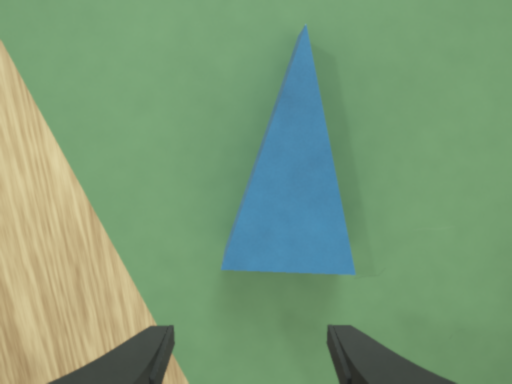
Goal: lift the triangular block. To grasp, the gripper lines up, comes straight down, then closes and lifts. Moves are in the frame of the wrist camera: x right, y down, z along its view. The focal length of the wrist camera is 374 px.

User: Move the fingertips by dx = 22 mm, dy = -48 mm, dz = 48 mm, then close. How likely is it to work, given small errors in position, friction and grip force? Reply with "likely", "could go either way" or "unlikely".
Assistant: likely
